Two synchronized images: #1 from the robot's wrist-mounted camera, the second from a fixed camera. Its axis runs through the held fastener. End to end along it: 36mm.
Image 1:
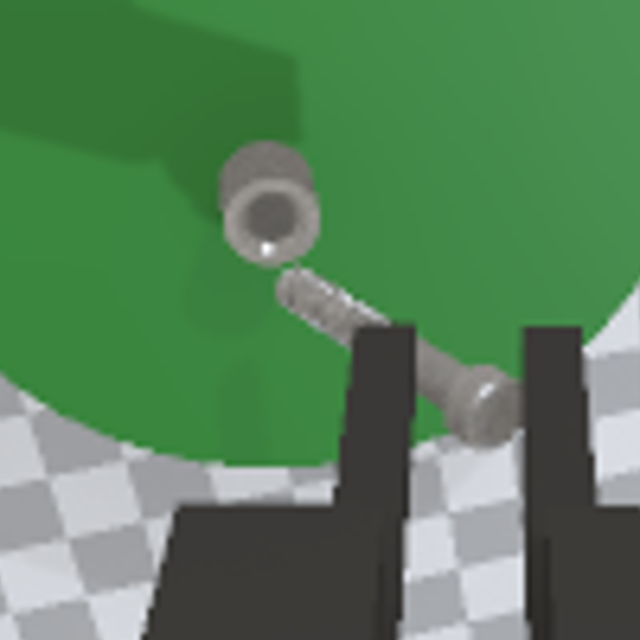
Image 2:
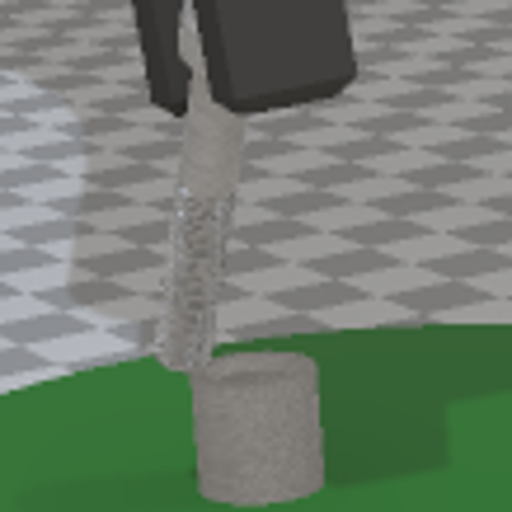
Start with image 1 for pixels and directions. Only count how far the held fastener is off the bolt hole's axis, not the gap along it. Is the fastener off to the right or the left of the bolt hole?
It's off to the right.
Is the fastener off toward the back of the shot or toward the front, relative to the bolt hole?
Toward the back
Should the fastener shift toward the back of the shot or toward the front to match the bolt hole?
Toward the front
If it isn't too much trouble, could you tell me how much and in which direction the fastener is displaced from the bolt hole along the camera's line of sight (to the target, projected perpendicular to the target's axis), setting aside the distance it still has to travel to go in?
7 mm away from the camera
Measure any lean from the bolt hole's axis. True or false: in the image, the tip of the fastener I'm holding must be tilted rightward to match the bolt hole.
True
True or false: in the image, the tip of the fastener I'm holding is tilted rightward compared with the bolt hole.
False
